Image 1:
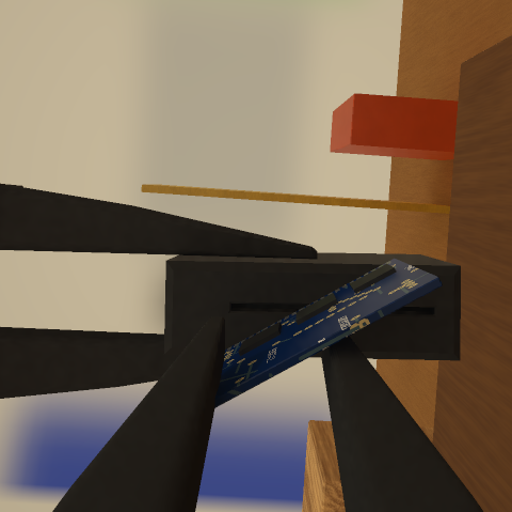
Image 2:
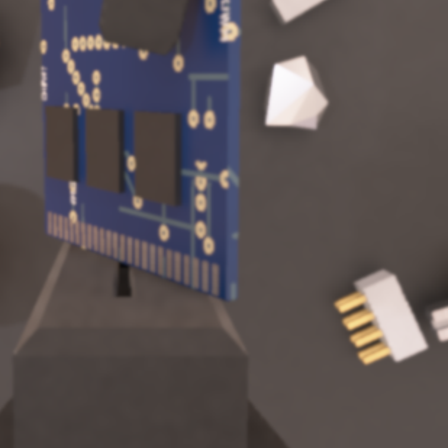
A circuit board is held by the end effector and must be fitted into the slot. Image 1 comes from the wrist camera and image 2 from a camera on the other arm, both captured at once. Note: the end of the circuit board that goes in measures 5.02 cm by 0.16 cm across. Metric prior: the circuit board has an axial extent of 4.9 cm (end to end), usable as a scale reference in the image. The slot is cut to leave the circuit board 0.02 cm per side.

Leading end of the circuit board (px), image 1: (305, 309)
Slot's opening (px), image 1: (332, 309)
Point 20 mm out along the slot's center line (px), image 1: (341, 323)
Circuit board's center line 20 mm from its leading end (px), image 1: (307, 323)
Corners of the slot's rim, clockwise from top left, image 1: (232, 303), (434, 307), (434, 315), (231, 311)
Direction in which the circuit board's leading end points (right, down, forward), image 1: [0.05, 0.04, 1.00]
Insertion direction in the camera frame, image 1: [0.02, 0.03, 1.00]
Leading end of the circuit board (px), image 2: (124, 261)
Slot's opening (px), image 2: (124, 259)
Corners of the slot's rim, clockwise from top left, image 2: (118, 234), (129, 234), (132, 296), (116, 296)
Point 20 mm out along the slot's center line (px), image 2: (123, 124)
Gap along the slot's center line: 1 mm
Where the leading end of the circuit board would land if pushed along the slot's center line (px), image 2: (124, 267)
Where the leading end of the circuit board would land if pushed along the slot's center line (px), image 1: (305, 309)

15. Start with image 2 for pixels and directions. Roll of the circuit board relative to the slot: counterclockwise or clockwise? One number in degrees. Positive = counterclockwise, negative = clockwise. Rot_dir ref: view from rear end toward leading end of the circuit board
+30

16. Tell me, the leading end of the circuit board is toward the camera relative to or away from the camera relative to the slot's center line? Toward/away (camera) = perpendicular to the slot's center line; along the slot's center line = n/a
Toward

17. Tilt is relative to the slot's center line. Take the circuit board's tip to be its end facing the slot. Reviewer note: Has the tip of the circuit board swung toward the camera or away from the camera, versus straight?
The tip has swung 2° away from the camera.

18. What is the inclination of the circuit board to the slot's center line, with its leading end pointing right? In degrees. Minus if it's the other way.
0

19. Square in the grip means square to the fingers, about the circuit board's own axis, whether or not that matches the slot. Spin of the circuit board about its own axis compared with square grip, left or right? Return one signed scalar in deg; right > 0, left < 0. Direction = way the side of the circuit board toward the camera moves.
+30
